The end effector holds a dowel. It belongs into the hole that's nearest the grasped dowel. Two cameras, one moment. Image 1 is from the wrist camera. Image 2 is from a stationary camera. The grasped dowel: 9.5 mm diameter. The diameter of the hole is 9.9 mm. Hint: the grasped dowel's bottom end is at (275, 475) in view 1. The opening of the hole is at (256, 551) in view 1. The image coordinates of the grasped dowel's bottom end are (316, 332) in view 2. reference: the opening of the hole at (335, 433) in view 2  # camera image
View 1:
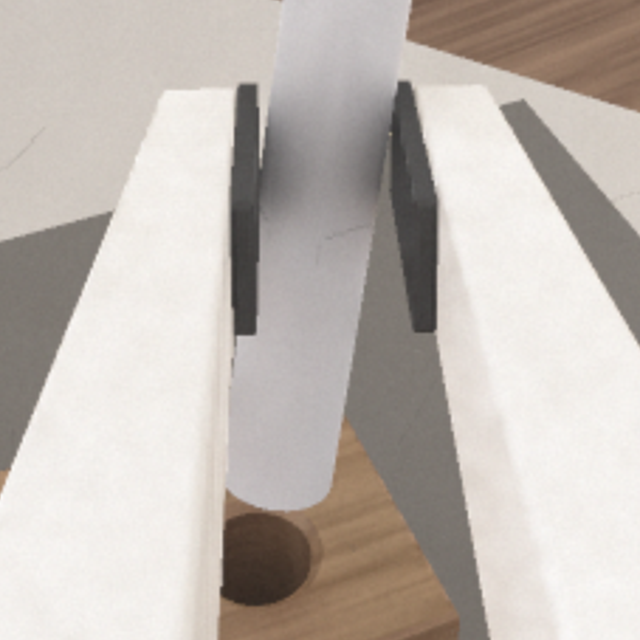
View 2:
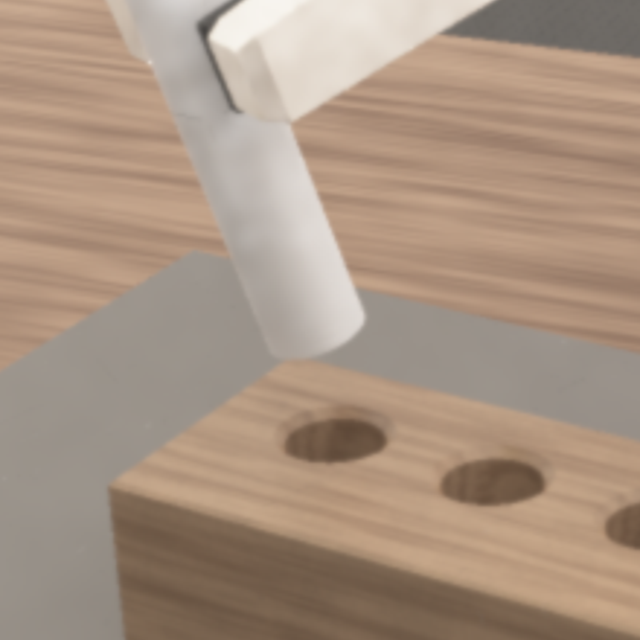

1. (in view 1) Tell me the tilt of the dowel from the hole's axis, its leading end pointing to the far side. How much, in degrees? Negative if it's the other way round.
-14.1

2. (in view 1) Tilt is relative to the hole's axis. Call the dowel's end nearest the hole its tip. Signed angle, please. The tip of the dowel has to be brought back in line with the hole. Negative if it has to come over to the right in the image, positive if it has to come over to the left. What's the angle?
-8.4°

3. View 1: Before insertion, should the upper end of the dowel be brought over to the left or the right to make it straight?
left
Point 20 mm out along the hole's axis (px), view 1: (250, 396)
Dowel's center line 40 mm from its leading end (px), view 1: (341, 38)
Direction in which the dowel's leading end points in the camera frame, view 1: [-0.13, 0.92, 0.38]
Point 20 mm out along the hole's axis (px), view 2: (322, 242)
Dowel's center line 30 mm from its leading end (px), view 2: (202, 49)
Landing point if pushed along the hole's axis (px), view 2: (323, 427)
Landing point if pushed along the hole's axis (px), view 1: (277, 550)

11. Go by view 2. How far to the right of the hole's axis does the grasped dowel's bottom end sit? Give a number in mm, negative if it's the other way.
-1

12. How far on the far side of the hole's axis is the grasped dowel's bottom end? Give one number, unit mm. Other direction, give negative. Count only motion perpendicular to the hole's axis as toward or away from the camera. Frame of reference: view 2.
2

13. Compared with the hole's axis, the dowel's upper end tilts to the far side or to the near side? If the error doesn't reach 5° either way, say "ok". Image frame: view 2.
ok
